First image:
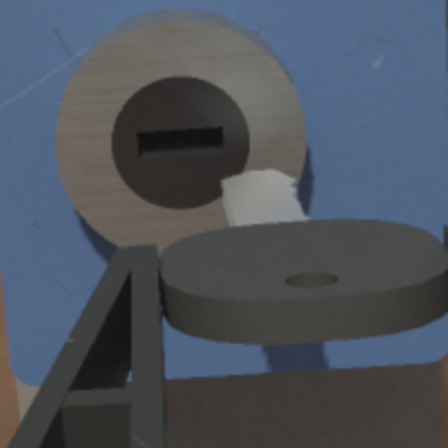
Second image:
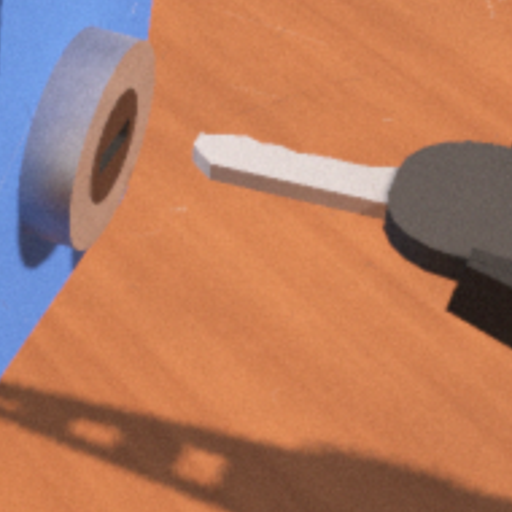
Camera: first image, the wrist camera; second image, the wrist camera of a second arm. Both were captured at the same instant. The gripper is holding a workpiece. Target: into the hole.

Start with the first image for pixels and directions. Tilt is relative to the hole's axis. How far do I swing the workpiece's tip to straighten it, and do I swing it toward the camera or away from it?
3°, toward the camera

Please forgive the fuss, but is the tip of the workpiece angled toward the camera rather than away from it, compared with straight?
No

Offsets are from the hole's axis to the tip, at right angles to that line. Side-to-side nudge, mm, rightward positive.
-7.4 mm

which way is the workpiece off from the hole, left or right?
right

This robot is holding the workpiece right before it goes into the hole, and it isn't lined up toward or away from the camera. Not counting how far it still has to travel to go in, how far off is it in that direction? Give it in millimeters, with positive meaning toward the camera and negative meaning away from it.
-3.2 mm

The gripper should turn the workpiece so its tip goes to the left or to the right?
So the tip goes to the right.

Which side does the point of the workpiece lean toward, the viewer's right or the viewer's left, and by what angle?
The viewer's left, 2°

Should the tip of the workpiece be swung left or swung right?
It should be swung right.
